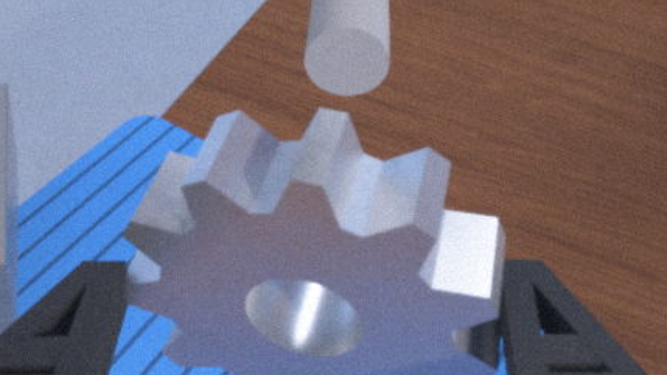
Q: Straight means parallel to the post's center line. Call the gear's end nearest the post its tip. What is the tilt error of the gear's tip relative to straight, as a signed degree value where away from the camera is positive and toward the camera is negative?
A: -3°
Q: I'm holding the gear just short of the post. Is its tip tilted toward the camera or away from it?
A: Toward the camera.
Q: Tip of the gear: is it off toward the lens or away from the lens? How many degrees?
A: Toward the lens, 3°
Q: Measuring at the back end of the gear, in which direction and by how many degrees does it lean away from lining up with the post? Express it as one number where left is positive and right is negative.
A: +11°
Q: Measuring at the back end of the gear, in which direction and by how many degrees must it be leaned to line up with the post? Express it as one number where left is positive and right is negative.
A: -11°
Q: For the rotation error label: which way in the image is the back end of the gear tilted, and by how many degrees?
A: Left, 11°
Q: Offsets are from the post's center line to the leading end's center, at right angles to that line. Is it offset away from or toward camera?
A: Away
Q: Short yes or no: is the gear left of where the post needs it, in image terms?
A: Yes
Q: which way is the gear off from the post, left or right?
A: left
